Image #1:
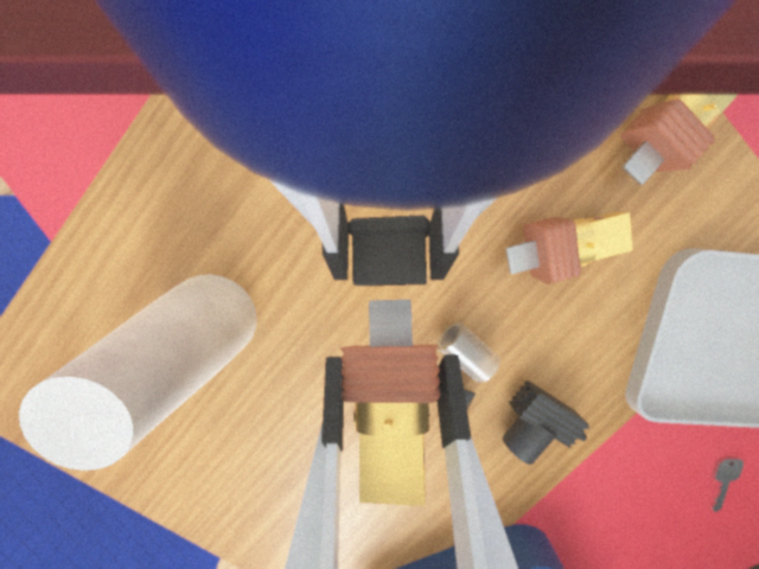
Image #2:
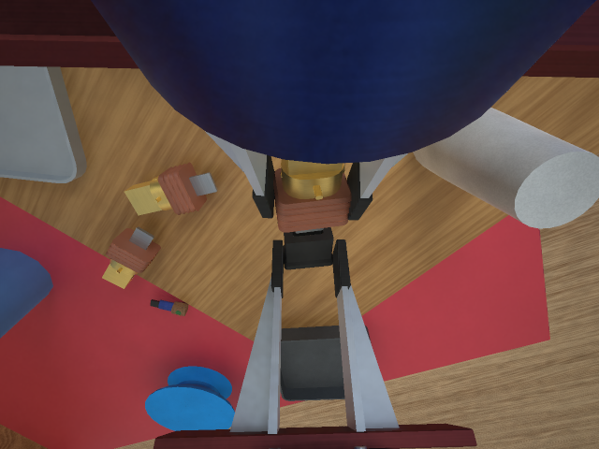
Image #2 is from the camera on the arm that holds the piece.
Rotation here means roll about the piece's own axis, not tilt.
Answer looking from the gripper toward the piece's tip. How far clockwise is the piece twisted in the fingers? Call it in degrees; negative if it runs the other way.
-11

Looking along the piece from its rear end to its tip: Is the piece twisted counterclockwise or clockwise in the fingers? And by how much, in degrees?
counterclockwise, 11°

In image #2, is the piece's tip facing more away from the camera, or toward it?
away
